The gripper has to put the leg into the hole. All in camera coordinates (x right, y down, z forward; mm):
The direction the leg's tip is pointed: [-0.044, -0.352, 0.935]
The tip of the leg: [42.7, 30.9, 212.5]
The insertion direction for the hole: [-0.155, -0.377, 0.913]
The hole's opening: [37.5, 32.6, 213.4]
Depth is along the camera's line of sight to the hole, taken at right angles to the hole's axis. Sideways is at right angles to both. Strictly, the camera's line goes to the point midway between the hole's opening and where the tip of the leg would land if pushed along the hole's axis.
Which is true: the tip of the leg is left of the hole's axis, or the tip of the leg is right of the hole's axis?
Right
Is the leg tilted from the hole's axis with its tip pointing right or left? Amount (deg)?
4.5 deg right
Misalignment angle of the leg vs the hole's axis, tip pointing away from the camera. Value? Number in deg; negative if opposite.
4.9
